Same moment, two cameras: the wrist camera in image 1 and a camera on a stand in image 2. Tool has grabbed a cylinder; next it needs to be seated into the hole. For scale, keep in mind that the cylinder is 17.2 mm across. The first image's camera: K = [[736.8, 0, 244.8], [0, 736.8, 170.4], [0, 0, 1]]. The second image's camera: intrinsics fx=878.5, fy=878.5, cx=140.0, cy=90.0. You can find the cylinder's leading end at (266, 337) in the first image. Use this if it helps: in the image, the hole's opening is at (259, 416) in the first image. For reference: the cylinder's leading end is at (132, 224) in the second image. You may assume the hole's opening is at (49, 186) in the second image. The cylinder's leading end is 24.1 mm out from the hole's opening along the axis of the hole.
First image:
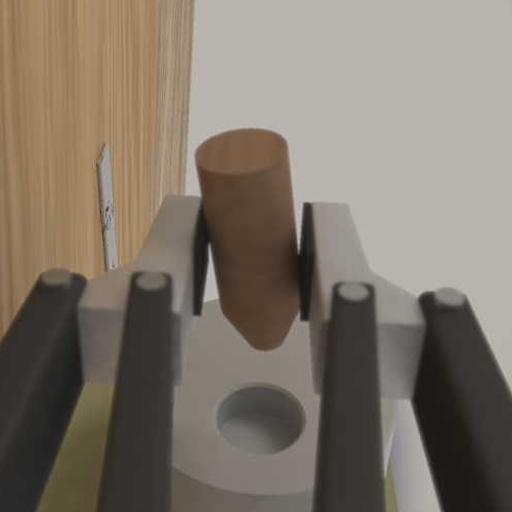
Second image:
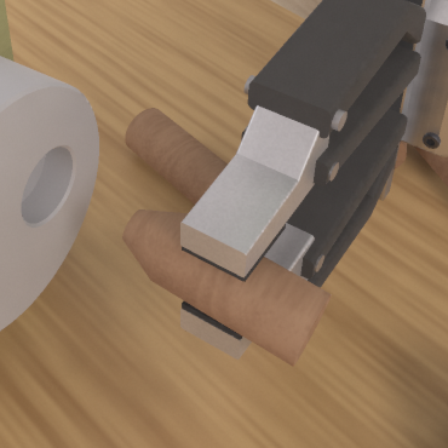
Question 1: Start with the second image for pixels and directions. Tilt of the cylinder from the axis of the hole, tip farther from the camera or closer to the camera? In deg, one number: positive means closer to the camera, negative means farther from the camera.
7.5
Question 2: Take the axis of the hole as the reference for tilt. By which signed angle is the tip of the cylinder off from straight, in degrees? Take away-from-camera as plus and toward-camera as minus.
-7.5°
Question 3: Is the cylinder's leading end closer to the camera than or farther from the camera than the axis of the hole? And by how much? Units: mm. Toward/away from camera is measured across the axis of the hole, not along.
0 mm
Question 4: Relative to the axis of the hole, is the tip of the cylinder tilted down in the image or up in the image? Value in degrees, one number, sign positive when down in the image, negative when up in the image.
-4.3
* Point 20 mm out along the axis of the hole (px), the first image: (263, 351)
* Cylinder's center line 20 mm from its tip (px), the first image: (256, 263)
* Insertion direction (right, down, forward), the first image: [-0.03, 0.87, 0.49]
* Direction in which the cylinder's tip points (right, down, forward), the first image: [0.12, 0.86, 0.50]
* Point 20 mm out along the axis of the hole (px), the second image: (117, 219)
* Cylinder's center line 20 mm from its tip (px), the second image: (207, 268)
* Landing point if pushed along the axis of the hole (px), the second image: (49, 185)
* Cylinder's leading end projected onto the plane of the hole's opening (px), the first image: (261, 416)
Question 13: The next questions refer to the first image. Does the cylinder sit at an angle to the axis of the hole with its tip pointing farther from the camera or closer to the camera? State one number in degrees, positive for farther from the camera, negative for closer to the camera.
1.1
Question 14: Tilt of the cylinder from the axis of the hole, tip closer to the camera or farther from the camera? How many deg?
1.1 degrees farther
